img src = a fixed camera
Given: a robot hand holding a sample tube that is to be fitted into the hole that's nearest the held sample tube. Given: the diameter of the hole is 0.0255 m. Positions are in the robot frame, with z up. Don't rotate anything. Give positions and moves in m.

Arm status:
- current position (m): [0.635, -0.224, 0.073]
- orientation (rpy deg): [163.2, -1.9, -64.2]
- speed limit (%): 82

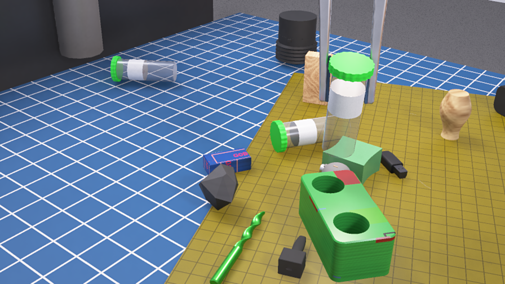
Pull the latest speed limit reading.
82%
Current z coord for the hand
0.073
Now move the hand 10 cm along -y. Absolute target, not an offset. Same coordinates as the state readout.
[0.635, -0.324, 0.073]
